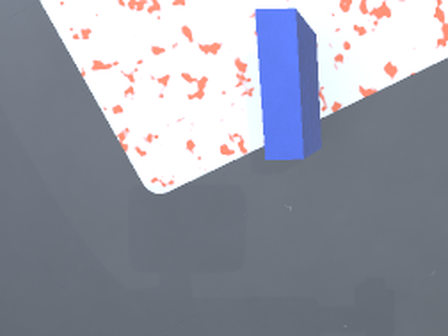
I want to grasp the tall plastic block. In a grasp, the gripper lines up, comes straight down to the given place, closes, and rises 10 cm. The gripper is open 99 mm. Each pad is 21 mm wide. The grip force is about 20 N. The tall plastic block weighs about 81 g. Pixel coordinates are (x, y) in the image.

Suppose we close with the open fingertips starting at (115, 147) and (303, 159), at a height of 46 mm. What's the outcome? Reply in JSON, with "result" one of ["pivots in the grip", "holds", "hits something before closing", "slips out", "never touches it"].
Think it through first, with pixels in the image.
Way in: a finger hits the tall plastic block at (295, 159).
Answer: {"result": "hits something before closing"}
